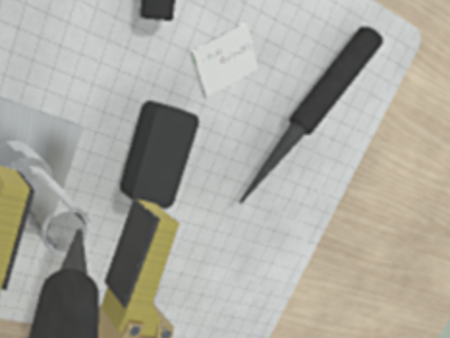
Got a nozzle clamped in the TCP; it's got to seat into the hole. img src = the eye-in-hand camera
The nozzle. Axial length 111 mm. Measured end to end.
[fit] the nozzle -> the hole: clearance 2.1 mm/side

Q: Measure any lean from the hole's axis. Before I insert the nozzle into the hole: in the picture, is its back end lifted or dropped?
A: Lifted
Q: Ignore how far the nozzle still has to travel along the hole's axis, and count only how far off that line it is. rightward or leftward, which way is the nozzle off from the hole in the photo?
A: rightward
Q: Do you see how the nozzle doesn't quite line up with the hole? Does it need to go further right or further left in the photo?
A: It needs to go further left.
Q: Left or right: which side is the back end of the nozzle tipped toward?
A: Left
